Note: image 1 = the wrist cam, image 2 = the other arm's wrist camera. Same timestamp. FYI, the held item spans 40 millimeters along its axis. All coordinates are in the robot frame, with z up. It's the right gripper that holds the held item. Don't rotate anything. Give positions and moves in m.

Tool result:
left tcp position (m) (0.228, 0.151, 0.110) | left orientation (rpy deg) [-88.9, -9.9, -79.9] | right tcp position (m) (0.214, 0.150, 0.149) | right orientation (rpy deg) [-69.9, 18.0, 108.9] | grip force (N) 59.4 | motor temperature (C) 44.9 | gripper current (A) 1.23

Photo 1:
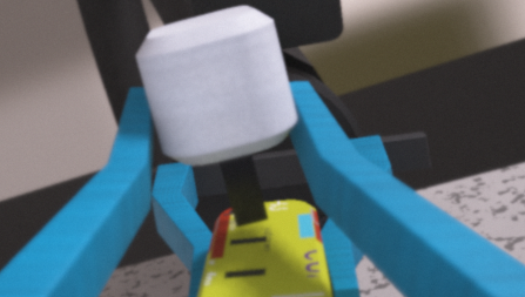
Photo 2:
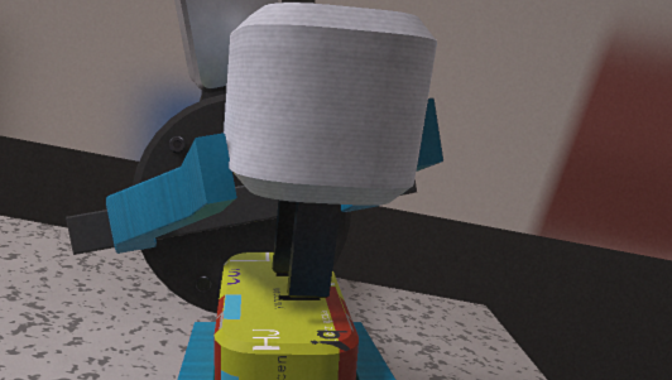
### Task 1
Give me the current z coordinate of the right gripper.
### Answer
0.149
